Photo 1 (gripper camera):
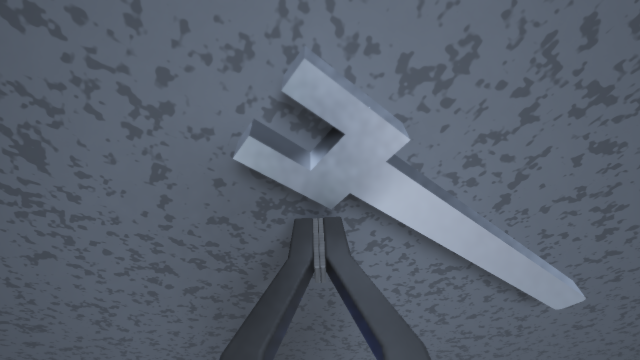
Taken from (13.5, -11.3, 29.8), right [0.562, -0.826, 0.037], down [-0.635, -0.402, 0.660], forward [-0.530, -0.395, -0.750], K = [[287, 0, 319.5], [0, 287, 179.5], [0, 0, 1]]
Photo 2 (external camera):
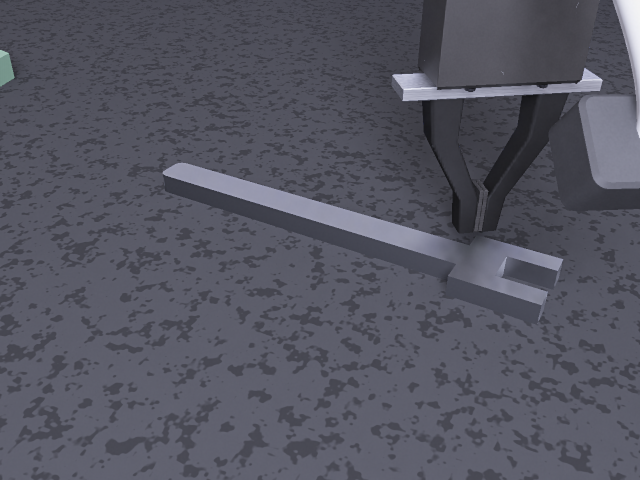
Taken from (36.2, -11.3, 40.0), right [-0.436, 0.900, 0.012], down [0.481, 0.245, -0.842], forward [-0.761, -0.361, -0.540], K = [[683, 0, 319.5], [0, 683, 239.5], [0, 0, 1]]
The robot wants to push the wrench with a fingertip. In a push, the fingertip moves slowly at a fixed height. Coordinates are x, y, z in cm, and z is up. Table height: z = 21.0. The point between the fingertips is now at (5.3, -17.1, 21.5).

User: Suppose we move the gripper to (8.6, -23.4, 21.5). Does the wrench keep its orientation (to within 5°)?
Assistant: Yes.
